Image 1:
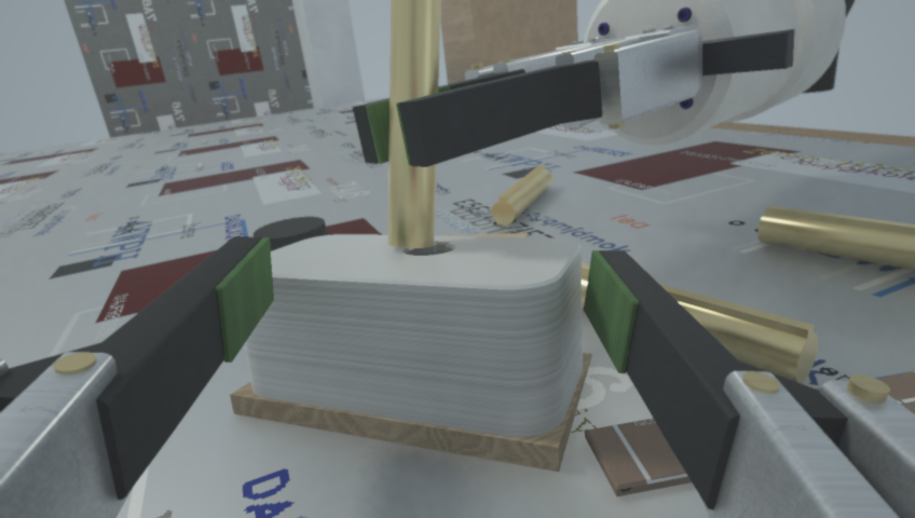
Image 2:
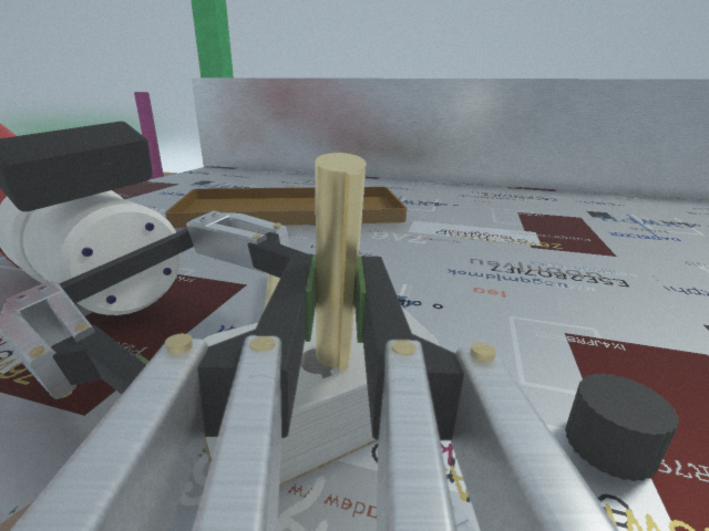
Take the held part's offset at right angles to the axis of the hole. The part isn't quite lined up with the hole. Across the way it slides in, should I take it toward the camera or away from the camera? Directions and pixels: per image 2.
toward

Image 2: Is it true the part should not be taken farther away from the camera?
Yes

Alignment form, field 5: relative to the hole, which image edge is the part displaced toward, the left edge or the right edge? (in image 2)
Right edge

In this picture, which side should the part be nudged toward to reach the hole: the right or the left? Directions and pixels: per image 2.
It should be nudged toward the left.

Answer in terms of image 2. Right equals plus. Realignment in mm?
-6 mm

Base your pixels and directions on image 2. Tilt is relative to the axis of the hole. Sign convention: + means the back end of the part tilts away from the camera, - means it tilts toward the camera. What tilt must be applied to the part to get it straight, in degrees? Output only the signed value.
+7
